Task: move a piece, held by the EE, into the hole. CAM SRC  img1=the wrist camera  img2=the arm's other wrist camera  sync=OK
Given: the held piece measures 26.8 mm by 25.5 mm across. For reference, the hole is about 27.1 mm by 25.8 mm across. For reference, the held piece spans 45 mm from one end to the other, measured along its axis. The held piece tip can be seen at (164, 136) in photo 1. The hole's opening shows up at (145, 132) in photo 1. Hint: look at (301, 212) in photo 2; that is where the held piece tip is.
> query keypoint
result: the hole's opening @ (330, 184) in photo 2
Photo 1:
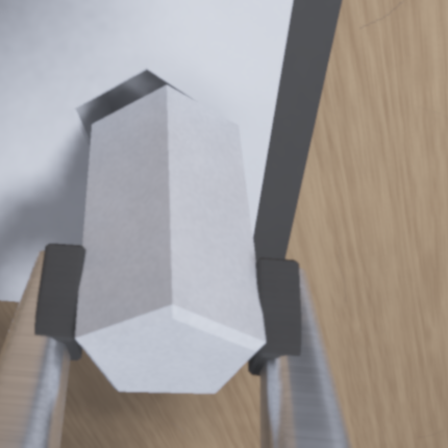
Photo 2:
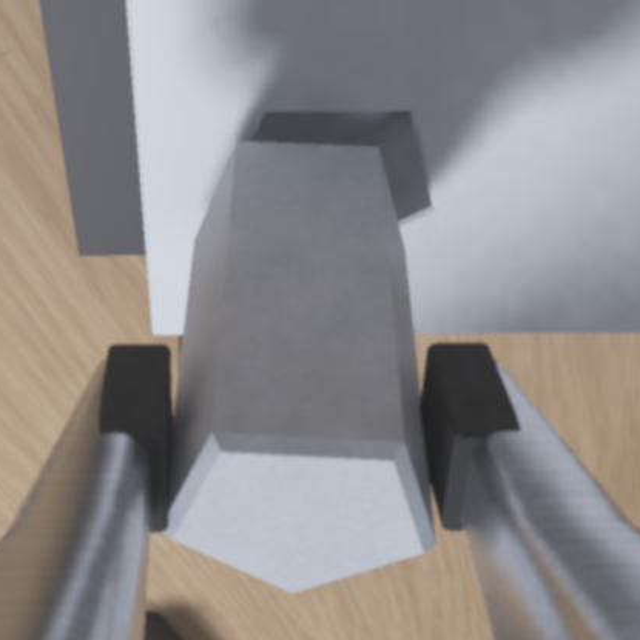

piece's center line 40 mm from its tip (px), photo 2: (300, 475)
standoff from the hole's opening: 3.2 mm

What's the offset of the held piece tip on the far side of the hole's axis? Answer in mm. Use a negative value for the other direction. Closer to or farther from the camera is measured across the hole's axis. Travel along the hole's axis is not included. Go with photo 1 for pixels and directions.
-2.0

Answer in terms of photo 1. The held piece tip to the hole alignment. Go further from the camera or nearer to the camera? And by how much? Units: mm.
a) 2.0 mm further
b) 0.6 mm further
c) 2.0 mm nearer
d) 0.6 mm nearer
a
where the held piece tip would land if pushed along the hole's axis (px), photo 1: (165, 126)
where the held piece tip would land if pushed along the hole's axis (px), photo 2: (299, 194)
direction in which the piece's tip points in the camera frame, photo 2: [0.06, -0.69, 0.72]

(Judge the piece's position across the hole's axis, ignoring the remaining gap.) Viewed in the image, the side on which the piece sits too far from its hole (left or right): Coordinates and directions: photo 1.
Right

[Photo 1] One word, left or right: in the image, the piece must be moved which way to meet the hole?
left

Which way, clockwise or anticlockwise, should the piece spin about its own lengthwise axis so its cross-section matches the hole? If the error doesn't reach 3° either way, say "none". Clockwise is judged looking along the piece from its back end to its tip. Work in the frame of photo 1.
none

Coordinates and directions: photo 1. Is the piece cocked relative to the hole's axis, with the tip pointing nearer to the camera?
yes

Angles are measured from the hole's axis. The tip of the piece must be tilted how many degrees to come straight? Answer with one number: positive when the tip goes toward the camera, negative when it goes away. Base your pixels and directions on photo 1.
-6°
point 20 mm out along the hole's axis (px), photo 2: (344, 309)
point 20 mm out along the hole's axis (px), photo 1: (137, 204)

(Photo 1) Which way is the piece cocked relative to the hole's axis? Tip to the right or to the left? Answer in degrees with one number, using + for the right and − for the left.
-4

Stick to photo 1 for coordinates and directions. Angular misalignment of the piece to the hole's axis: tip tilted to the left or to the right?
left

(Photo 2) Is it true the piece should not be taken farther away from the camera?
Yes
